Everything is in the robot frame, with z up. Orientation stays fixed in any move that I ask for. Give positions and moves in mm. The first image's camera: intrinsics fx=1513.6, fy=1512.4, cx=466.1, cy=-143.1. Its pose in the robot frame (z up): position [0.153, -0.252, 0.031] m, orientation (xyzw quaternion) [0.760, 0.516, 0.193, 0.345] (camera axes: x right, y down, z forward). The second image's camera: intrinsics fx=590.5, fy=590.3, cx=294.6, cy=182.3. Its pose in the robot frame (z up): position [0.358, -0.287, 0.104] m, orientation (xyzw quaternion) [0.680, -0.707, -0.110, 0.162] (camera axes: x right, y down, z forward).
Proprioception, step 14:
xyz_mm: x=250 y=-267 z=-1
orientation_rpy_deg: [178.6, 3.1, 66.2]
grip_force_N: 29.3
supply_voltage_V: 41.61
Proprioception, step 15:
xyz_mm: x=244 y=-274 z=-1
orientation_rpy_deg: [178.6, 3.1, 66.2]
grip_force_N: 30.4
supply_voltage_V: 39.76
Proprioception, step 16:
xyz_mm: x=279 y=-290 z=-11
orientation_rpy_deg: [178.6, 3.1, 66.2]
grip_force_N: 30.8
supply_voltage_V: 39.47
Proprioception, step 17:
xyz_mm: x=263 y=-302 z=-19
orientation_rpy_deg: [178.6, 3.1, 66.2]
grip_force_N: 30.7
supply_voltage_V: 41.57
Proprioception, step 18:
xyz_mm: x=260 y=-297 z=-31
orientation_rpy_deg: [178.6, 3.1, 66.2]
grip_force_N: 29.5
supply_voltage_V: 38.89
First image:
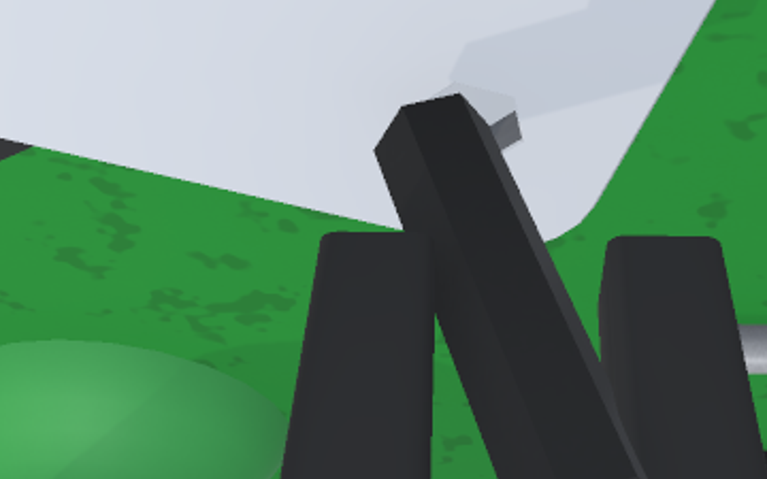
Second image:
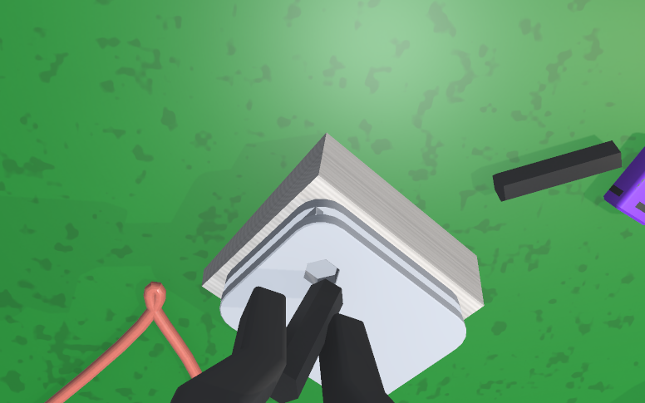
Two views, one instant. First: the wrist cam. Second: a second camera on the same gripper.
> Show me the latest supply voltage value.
38.89 V
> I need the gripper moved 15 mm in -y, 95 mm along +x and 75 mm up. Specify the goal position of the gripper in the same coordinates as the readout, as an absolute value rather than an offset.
x=355 y=-312 z=44
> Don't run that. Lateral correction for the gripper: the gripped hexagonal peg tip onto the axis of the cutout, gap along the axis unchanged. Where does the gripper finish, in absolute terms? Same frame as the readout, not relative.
x=264 y=-295 z=-31
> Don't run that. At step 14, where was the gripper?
x=250 y=-267 z=-1
